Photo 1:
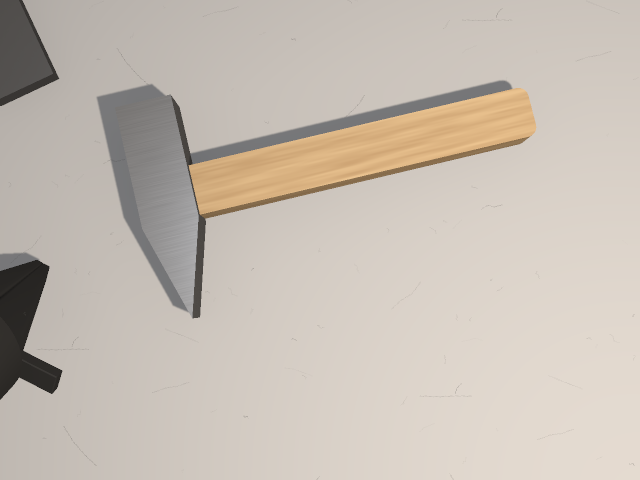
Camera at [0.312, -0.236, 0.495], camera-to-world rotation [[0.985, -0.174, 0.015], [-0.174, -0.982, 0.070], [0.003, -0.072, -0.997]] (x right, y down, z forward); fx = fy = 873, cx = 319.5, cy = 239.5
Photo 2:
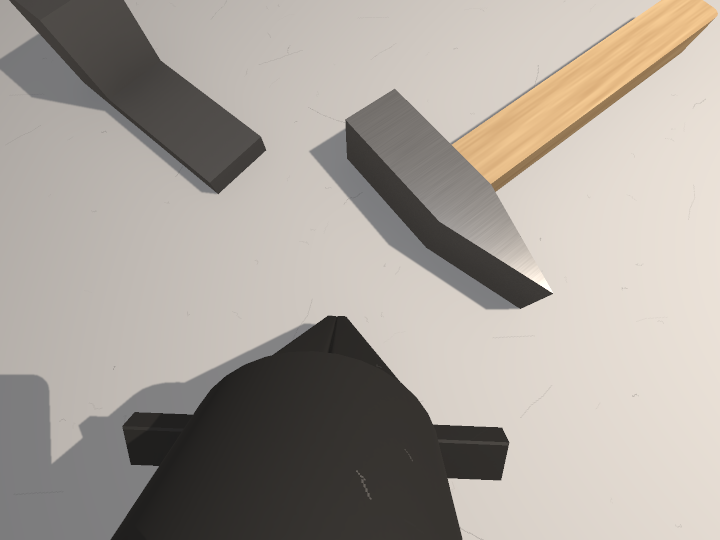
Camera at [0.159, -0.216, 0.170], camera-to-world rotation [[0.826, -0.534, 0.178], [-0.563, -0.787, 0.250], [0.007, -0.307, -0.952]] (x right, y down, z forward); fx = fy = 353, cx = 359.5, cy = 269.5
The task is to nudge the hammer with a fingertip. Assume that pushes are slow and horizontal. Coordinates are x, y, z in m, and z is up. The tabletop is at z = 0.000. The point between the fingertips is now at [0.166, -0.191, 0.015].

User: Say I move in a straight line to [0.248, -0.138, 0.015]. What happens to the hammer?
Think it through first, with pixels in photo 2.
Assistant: The push goes from [336, 326] to [413, 151].
In photo 2, it goes mostly up.
The center of mass is at [445, 179].
The push's line passes left of the center of mass.
Pushing up, left of the center of mass, turns it clockwise.
Answer: It slides, and turns clockwise by about 20° (seen from above).
